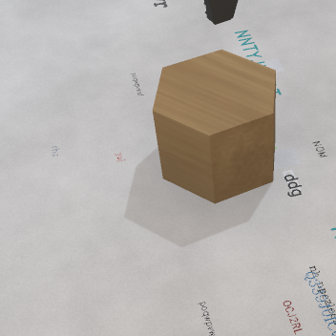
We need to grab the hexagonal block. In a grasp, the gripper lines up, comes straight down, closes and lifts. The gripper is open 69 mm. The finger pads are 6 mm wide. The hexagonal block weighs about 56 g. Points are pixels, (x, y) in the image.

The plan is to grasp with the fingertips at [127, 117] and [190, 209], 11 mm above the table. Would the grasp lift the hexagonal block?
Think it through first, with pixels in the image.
Way in: clear.
The fingers overlap it by 30 mm from their tips.
They only catch its edge, so the first finger pushes it aside.
Answer: No.
